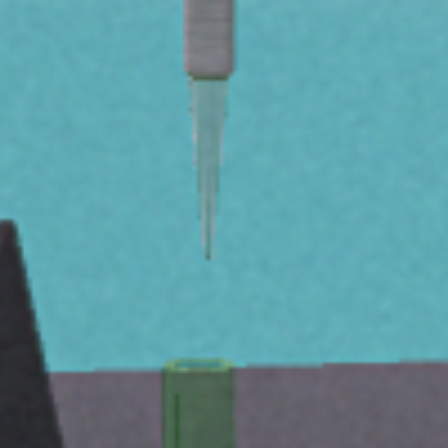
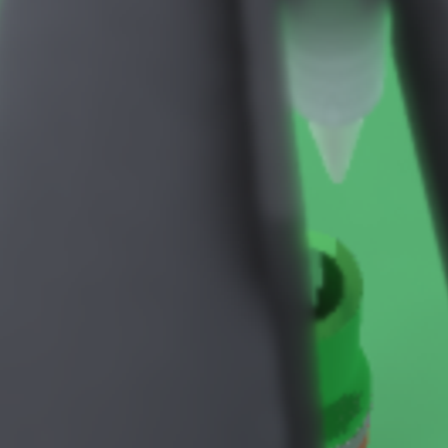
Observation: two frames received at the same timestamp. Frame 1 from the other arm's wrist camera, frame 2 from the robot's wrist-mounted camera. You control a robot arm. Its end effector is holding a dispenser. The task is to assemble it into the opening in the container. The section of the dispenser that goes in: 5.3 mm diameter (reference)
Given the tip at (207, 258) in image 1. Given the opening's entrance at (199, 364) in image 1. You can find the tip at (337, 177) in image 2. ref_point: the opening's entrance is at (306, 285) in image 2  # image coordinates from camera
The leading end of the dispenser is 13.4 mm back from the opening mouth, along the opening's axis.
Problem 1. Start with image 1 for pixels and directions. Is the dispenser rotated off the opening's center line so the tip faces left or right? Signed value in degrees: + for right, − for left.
-0.3
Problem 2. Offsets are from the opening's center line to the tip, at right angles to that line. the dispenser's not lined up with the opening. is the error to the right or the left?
to the right
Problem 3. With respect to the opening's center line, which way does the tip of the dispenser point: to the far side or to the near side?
Far side
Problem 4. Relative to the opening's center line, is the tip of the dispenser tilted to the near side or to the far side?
Far side
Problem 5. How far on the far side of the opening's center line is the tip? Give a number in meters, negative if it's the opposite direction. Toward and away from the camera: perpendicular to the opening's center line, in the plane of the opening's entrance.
0.0056
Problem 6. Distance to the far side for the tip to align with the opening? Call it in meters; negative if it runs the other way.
-0.0056
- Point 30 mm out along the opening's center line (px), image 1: (199, 137)
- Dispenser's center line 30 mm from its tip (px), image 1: (208, 33)
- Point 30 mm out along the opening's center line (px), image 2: (301, 169)
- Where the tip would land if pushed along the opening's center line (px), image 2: (336, 227)
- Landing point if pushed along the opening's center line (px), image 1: (208, 356)
